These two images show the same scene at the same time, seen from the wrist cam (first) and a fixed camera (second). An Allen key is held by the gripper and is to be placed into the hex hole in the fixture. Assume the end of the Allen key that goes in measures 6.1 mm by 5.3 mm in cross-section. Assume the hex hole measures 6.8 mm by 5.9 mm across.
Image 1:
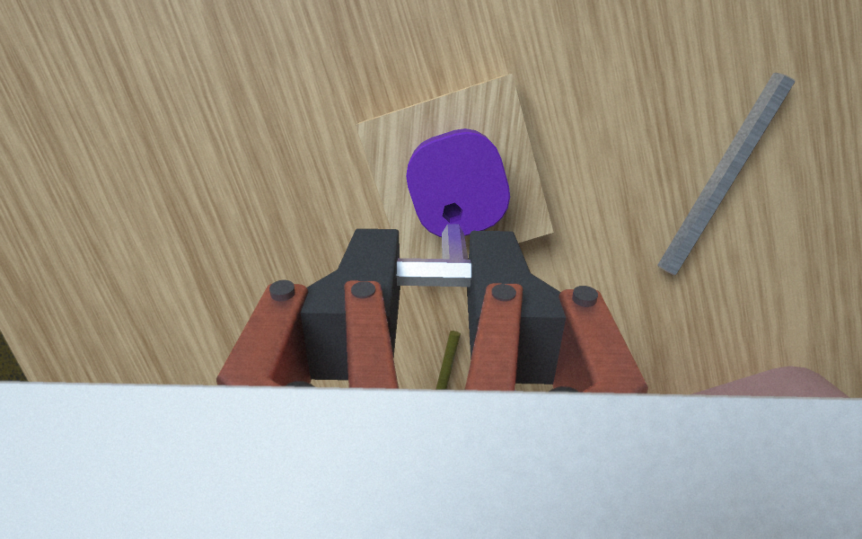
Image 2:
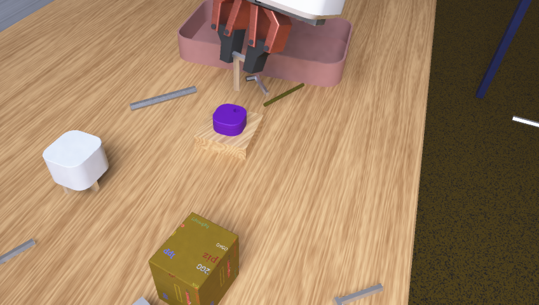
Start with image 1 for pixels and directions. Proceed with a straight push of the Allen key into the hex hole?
Not yet. Roll the Allen key 18° anticlockwise, as seen from its back end. Then guide it straight in.
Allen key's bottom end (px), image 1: (453, 233)
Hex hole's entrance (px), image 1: (452, 213)
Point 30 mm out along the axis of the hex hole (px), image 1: (455, 236)
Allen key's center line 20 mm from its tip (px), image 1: (454, 252)
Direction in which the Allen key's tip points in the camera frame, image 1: [0.02, -0.29, 0.96]
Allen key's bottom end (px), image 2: (236, 89)
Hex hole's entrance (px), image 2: (236, 110)
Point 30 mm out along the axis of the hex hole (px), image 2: (236, 84)
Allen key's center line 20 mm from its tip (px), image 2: (236, 71)
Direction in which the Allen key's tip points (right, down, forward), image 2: [-0.05, 0.71, 0.70]
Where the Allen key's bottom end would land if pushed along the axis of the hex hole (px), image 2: (237, 110)
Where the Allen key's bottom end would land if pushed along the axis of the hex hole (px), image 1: (451, 214)
